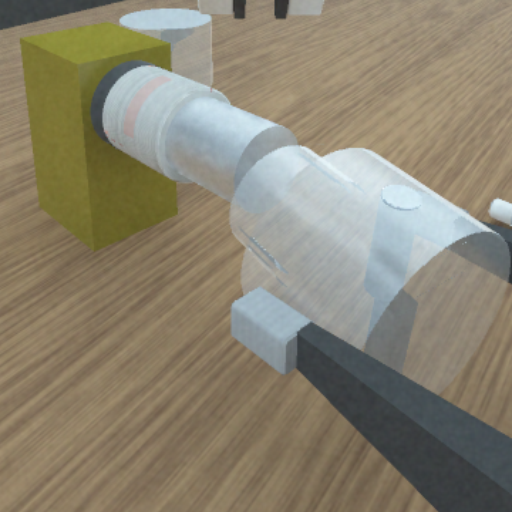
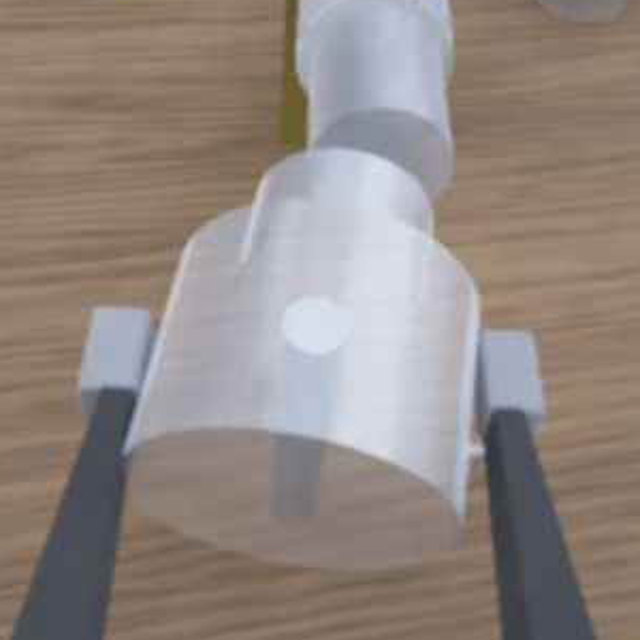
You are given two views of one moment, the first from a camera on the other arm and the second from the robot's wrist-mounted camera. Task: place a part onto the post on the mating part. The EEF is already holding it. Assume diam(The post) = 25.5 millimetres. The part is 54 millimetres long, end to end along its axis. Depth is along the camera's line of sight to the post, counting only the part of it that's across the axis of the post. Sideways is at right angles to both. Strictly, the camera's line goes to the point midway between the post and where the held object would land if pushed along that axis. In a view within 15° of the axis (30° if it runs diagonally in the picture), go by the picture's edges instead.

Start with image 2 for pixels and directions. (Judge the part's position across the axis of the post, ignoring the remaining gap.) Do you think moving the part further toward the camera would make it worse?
No

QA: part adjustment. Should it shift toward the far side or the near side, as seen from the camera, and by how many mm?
Near side, 1 mm

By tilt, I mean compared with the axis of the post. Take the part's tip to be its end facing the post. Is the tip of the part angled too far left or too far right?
Too far right

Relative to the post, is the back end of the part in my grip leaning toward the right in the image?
No

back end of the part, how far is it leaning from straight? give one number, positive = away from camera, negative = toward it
+6.1°

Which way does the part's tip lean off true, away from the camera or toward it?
Toward

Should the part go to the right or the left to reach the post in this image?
The right

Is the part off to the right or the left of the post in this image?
The left
